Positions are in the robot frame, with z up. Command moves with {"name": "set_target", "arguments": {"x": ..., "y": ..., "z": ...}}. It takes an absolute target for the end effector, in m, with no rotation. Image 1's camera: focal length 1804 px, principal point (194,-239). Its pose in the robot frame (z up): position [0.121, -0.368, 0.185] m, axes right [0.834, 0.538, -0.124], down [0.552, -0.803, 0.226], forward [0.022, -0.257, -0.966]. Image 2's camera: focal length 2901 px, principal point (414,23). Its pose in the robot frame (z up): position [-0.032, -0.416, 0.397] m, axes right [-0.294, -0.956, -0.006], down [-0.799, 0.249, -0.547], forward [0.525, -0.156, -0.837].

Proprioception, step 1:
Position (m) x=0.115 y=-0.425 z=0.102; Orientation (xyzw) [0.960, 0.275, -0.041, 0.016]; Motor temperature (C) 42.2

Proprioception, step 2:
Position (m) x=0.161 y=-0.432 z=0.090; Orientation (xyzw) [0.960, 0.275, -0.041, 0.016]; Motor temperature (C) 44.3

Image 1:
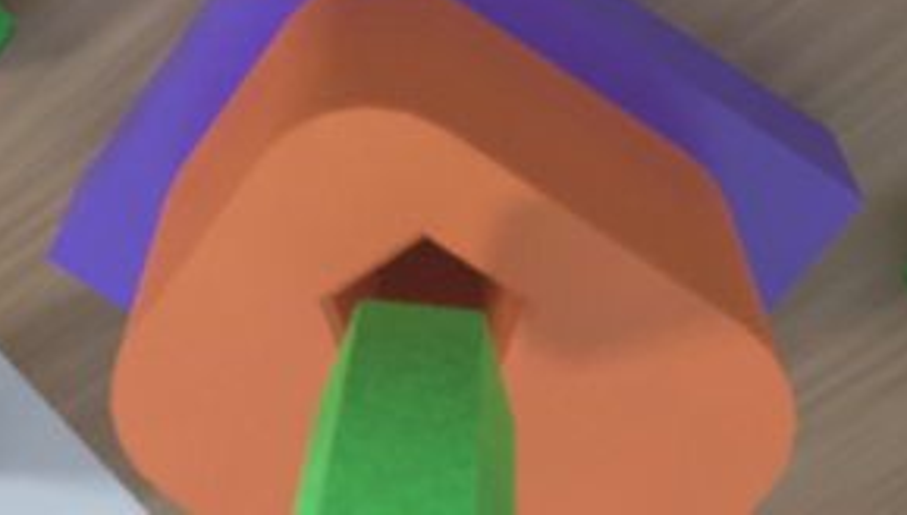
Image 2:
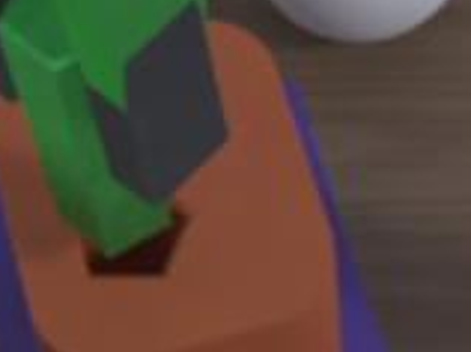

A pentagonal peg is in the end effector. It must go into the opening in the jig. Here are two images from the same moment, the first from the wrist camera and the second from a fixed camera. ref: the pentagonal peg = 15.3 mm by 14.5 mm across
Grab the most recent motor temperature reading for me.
44.3 C
